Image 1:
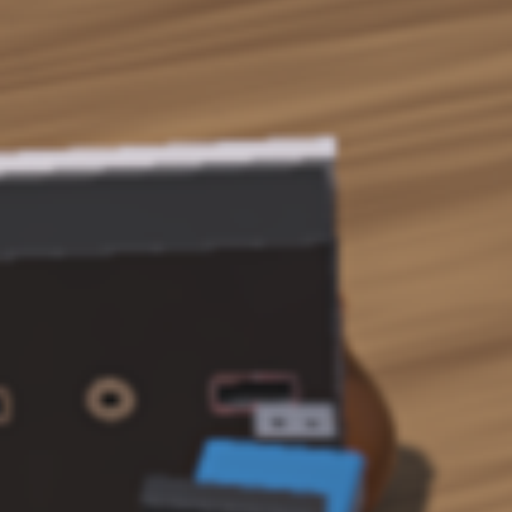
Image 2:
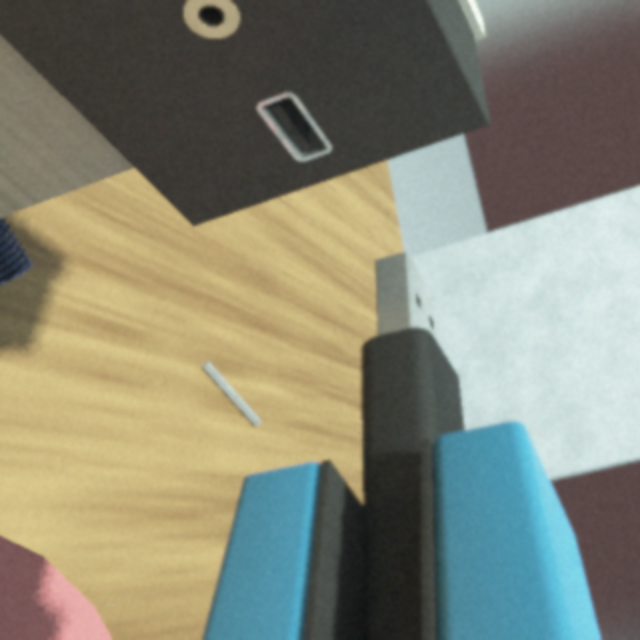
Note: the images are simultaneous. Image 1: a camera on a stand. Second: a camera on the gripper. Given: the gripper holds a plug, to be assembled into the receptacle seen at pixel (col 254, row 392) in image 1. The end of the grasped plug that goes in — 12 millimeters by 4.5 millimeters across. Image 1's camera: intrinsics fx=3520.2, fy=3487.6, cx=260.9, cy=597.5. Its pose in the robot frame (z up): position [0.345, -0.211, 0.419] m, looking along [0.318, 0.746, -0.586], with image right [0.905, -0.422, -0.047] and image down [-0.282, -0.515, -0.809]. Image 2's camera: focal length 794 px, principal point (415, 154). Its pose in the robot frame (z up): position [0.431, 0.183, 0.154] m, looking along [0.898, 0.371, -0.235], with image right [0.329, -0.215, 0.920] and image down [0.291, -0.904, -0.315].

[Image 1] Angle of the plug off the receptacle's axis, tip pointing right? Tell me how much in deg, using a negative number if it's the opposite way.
0
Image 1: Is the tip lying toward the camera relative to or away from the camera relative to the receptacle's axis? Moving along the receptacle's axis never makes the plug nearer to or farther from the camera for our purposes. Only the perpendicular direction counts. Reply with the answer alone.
toward
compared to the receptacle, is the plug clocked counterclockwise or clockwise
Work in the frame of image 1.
clockwise
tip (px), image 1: (293, 416)
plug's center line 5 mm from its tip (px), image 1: (294, 433)
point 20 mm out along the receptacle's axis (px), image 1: (256, 459)
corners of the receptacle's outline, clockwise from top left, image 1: (215, 381), (292, 377), (294, 404), (216, 408)
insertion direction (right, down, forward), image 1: [-0.01, -0.59, 0.81]
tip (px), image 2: (406, 279)
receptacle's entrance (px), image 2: (295, 128)
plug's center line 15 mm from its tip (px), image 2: (412, 382)
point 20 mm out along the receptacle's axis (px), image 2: (288, 225)
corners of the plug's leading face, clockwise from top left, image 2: (373, 258), (406, 249), (436, 299), (405, 307)
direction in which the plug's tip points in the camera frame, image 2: [-0.06, -0.71, 0.71]
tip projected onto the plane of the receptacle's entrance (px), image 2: (396, 125)
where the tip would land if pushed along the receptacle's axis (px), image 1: (289, 315)
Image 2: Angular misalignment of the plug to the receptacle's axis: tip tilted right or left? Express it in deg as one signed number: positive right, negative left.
0
